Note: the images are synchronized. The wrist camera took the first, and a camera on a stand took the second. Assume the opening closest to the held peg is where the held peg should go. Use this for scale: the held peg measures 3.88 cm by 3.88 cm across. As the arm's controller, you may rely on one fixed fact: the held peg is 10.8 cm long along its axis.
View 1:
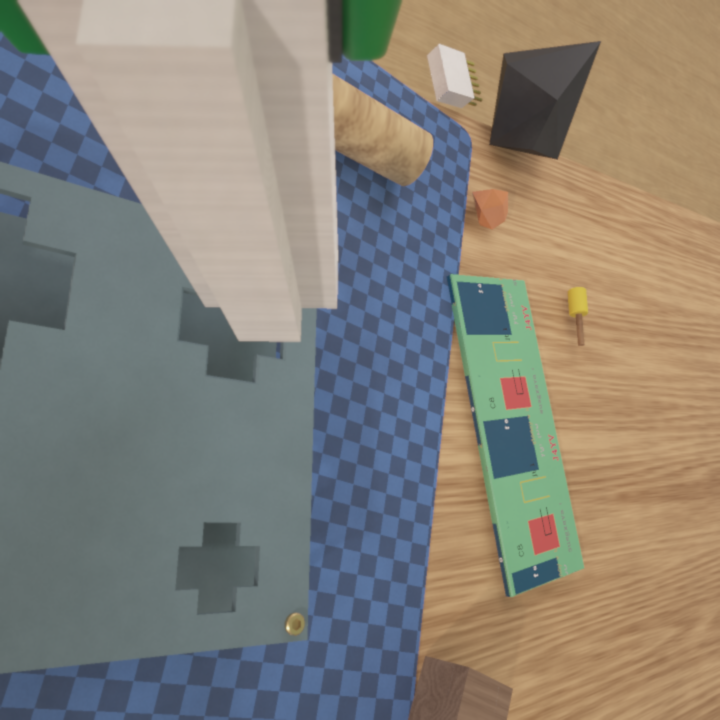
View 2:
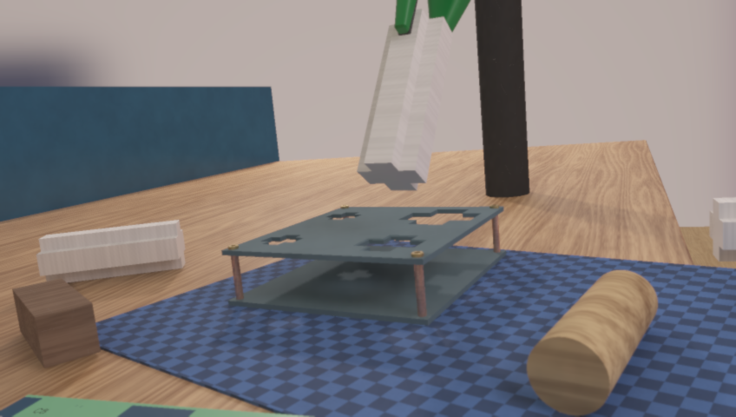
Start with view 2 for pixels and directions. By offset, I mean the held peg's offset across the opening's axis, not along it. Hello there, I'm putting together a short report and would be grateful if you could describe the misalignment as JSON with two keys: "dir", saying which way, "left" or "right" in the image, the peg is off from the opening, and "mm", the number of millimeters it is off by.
{"dir": "right", "mm": 4.3}
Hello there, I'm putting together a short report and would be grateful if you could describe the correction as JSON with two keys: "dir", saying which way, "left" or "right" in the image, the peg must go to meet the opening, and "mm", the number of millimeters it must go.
{"dir": "left", "mm": 4.3}
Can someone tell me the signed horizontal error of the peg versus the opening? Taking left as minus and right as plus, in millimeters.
+4.3 mm
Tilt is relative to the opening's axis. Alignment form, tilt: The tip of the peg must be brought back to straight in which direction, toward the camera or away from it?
The tip must be brought back 30° away from the camera.
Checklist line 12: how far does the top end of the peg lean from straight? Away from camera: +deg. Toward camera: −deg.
30°
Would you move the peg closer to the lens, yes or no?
Yes
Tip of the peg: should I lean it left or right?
Right.
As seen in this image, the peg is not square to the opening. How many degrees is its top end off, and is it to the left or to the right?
15 degrees, to the right
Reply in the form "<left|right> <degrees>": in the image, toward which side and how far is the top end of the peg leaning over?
right 15
